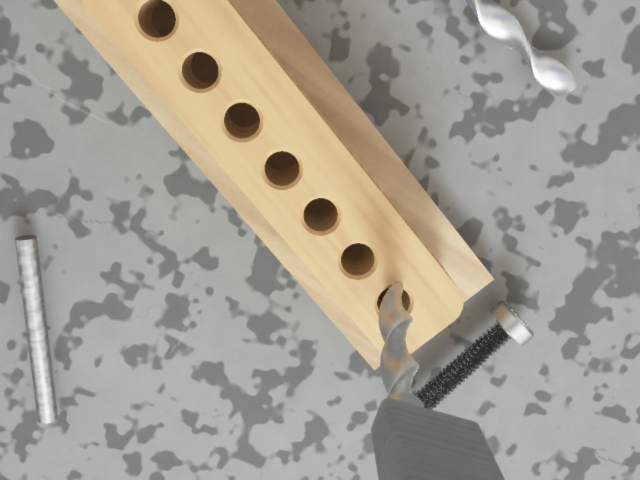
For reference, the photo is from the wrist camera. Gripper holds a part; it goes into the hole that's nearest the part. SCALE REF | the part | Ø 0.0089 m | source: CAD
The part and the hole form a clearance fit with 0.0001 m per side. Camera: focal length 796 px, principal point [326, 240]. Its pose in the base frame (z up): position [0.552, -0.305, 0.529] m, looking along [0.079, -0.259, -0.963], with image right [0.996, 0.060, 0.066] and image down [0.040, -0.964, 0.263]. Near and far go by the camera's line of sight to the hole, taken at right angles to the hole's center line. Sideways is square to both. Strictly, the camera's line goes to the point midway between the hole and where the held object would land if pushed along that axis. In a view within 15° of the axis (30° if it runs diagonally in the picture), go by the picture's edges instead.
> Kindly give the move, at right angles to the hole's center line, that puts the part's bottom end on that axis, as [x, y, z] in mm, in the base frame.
[0.4, -2.8, 0.0]
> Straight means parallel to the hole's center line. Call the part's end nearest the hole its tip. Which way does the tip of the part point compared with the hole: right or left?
Right
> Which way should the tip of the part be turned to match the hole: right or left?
Left
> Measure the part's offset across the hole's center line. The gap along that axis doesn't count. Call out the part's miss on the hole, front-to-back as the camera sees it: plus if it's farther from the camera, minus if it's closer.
-2.7 mm
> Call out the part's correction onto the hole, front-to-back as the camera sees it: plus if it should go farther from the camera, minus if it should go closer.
+2.7 mm
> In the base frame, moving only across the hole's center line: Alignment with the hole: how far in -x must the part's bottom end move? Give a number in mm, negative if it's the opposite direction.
-0.4
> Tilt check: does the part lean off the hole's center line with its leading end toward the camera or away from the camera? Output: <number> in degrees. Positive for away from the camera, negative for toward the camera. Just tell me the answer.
-4
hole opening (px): [394, 303]
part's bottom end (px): [393, 294]
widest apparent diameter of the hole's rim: 33 px
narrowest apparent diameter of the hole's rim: 31 px
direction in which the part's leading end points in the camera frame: [0.04, -0.38, 0.92]
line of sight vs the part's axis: 27°
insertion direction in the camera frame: [-0.07, -0.26, 0.96]
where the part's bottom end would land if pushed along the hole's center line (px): [393, 293]
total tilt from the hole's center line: 10°
